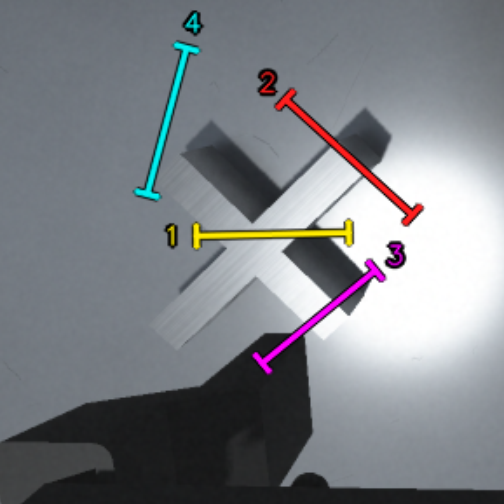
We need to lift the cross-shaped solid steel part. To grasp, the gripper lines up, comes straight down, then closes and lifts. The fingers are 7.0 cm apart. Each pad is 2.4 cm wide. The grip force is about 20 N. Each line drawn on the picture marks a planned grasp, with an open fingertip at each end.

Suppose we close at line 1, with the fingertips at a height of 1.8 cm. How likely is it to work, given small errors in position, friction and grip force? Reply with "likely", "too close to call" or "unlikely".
likely
